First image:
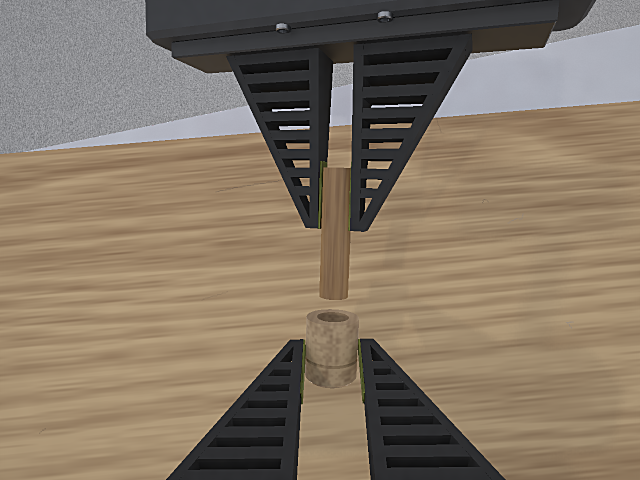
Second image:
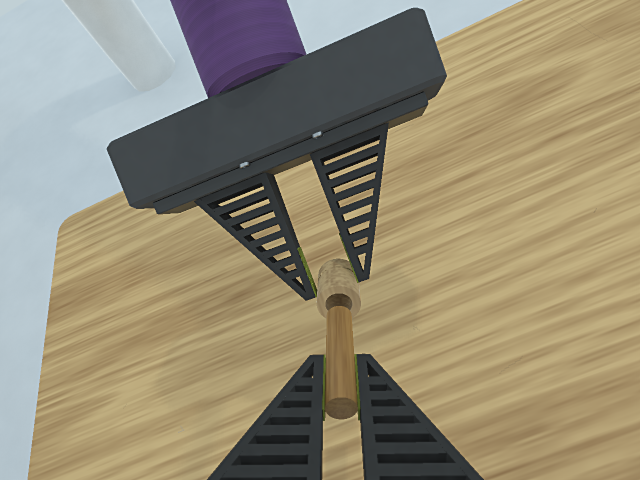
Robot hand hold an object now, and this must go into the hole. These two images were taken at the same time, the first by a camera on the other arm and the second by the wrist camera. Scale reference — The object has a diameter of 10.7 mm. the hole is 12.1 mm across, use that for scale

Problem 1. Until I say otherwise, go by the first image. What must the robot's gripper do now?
It's lined up and straight, so push it straight in.
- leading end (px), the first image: (333, 296)
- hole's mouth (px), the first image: (332, 316)
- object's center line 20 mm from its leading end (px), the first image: (335, 243)
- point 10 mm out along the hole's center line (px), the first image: (333, 291)
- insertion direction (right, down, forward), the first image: [-0.03, 0.99, 0.14]
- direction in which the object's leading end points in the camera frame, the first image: [-0.03, 0.99, 0.14]
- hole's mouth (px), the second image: (338, 304)
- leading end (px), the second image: (339, 315)
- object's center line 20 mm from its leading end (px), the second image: (339, 349)
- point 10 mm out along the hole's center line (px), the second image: (339, 318)
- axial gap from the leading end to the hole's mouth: 8 mm
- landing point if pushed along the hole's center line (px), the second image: (338, 304)
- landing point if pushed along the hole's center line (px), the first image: (332, 316)
